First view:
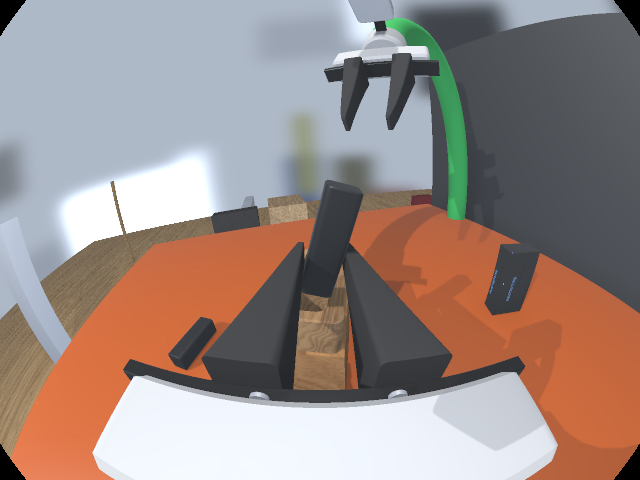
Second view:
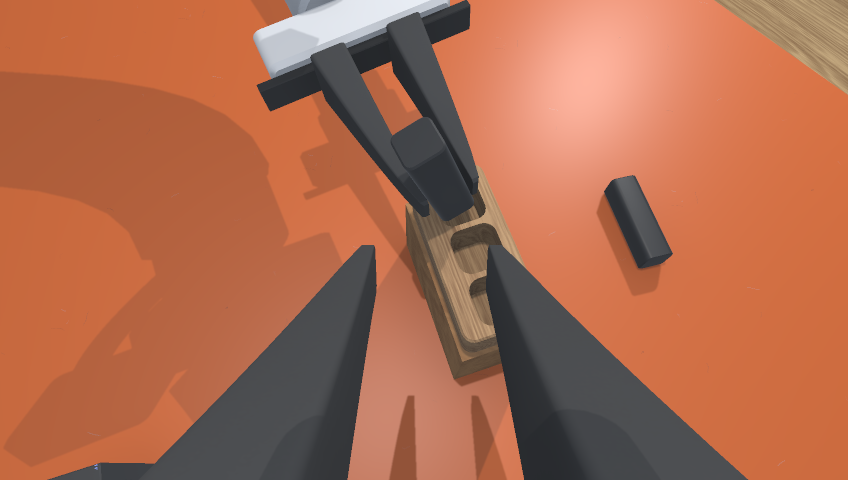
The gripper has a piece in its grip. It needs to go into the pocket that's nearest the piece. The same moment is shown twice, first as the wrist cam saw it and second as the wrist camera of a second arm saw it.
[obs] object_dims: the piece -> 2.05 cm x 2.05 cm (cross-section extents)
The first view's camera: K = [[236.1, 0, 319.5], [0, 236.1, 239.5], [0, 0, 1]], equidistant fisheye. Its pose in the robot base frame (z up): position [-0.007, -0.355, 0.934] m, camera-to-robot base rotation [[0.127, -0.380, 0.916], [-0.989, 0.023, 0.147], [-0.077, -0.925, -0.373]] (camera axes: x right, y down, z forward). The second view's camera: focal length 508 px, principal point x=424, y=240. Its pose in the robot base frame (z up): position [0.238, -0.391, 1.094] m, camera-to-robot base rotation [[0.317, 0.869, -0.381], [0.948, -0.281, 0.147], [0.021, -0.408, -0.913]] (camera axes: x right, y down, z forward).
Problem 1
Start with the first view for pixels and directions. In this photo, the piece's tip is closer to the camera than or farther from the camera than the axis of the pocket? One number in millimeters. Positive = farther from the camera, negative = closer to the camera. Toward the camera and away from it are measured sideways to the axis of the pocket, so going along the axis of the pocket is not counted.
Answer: 0.5
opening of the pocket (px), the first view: x=308, y=298

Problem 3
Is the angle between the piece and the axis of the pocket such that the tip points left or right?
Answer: left

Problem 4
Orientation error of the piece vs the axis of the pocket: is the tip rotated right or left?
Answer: left
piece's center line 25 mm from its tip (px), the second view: x=440, y=181

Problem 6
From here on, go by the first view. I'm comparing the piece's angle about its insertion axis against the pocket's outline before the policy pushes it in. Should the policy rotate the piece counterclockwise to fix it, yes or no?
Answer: No.

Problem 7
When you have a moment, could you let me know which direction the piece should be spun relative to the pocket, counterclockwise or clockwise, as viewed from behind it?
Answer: Clockwise

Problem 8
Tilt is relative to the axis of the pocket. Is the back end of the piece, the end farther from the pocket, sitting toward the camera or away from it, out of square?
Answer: Toward the camera

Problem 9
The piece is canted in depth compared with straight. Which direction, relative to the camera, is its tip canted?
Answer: Away from the camera
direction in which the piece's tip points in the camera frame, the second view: [0.27, 0.29, 0.92]
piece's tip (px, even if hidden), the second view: x=451, y=199
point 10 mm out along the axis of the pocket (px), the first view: x=308, y=285

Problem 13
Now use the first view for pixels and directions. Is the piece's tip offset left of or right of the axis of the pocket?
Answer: right

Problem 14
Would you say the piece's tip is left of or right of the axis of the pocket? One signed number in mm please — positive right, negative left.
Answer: 4.9
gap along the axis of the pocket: 8.6 mm
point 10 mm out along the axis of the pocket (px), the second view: x=459, y=194
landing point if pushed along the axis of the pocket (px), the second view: x=451, y=207
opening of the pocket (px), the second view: x=459, y=202
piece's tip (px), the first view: x=315, y=287
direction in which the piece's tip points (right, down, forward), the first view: [-0.23, 0.89, 0.39]
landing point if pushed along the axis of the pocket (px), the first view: x=315, y=297
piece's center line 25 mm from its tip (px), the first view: x=325, y=253

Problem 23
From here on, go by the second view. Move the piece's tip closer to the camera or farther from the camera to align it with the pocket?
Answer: farther
